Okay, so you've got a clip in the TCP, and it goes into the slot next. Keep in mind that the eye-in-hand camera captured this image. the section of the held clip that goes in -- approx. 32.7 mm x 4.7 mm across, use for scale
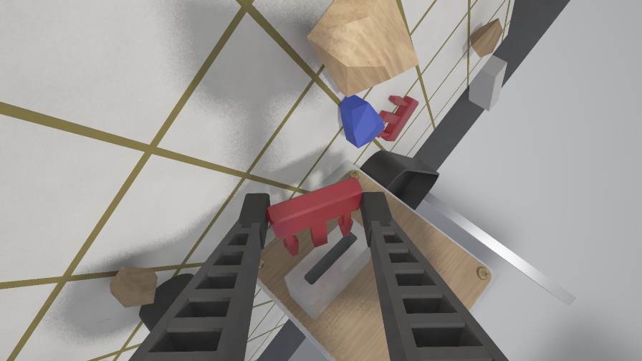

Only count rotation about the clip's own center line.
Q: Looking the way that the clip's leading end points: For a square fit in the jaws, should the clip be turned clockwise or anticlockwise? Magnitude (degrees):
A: 20 degrees clockwise
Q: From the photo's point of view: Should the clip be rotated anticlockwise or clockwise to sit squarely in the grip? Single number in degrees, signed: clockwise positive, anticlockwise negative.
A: 20
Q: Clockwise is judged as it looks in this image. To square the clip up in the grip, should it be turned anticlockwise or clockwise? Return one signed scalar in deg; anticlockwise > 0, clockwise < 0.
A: -20
